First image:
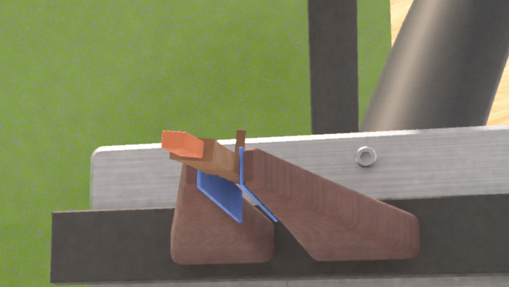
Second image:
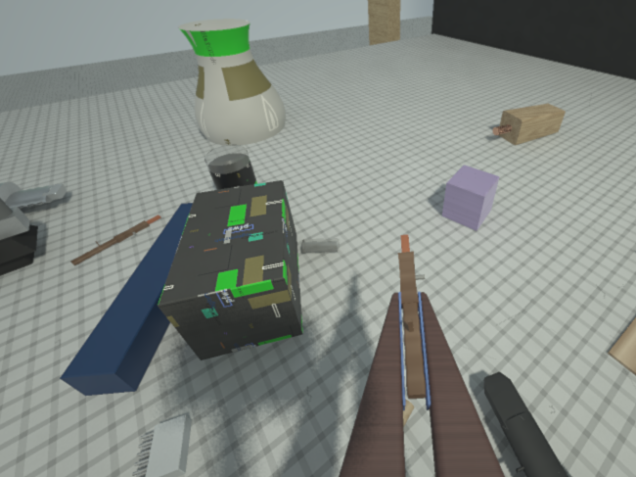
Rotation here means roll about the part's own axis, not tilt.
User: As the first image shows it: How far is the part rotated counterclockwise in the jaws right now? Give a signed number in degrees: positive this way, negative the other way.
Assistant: -7.1

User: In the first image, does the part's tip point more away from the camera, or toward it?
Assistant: toward
